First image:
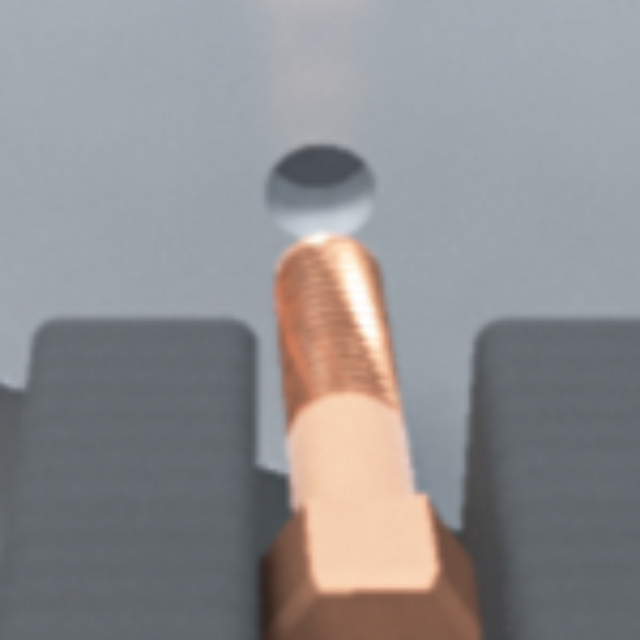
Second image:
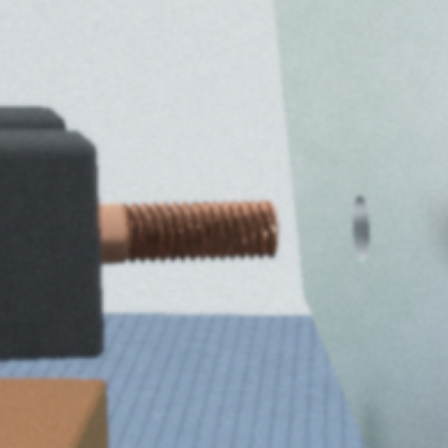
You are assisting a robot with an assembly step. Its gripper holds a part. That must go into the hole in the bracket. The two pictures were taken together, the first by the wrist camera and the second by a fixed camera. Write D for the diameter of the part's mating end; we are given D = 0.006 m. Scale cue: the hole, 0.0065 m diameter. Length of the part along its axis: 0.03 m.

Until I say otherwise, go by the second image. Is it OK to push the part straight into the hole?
Yes. It's lined up and straight, so guide it straight in.
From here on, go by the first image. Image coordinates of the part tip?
[327, 277]
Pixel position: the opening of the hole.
[320, 192]
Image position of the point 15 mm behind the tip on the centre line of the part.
[347, 446]
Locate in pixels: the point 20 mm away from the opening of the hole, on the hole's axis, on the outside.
[333, 398]
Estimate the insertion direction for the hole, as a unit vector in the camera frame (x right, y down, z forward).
[-0.01, -0.60, 0.80]
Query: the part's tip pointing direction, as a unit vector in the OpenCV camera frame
[-0.04, -0.61, 0.80]
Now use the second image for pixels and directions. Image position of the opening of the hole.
[360, 227]
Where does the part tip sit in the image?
[272, 229]
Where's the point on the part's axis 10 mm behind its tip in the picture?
[169, 232]
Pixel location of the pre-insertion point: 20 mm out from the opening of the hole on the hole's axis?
[157, 231]
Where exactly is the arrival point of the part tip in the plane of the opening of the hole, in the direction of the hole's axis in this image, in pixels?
[361, 227]
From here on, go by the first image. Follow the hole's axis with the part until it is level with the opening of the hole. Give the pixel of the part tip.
[321, 192]
